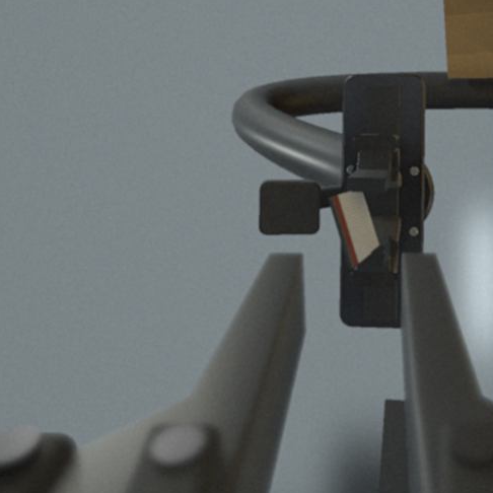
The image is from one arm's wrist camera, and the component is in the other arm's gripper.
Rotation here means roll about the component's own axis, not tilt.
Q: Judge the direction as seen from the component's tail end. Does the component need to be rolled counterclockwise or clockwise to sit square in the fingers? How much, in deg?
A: 19 degrees counterclockwise
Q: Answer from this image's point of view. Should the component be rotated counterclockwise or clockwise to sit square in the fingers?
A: Clockwise
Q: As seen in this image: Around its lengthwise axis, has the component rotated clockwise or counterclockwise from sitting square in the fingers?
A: Counterclockwise
